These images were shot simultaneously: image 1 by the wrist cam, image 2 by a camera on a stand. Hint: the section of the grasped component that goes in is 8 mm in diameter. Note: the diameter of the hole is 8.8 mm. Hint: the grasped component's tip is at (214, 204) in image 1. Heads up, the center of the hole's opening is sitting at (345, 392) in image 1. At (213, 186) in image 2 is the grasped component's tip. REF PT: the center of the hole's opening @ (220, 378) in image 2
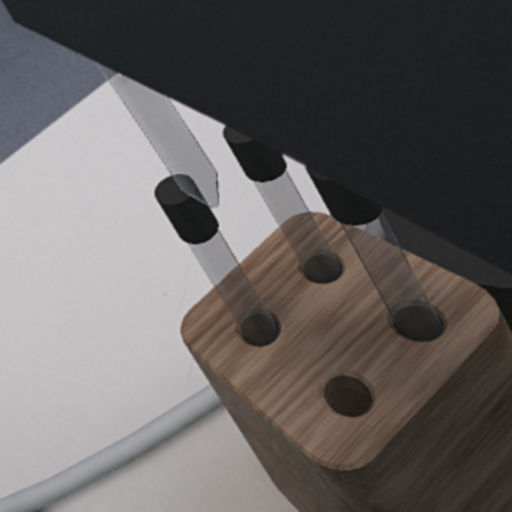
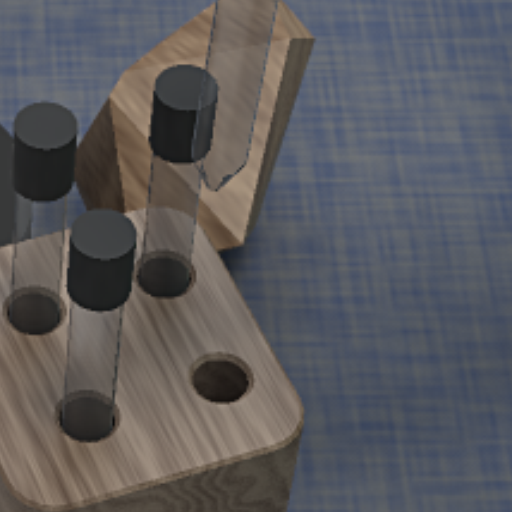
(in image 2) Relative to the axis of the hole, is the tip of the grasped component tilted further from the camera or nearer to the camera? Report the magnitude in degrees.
further, 2 degrees
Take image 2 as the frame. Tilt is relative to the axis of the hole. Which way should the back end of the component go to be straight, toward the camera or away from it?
Away from the camera, by 2°.
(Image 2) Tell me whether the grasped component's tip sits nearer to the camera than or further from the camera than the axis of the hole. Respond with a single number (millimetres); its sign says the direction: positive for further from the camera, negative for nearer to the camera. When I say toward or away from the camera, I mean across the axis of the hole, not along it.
-3.9
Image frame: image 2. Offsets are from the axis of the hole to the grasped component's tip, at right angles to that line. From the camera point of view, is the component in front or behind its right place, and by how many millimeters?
In front, 3.9 mm
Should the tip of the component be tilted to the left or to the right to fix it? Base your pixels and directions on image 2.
The tip should be tilted to the right.
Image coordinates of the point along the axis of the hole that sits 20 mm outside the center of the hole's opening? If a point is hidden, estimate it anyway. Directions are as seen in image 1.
(305, 324)
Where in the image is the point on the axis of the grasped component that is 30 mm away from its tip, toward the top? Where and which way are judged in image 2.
(238, 46)
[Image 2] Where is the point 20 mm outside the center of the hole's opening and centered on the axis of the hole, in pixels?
(232, 299)
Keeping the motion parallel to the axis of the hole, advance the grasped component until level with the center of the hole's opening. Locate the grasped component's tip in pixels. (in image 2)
(185, 392)
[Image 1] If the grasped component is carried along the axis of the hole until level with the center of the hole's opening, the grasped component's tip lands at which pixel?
(315, 374)
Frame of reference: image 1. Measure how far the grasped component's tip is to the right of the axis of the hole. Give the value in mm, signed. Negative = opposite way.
-3.5
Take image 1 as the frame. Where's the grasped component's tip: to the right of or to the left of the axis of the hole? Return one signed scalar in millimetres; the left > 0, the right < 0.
3.5
